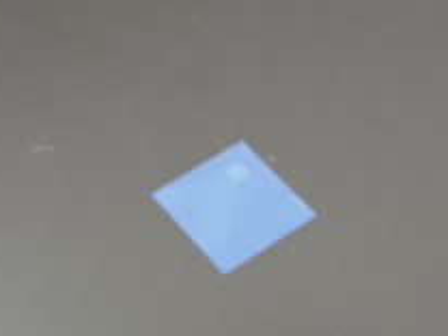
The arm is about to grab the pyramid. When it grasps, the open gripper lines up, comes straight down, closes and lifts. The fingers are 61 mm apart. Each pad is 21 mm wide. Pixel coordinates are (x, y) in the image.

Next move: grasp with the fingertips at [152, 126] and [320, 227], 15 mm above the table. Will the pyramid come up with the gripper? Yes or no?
No
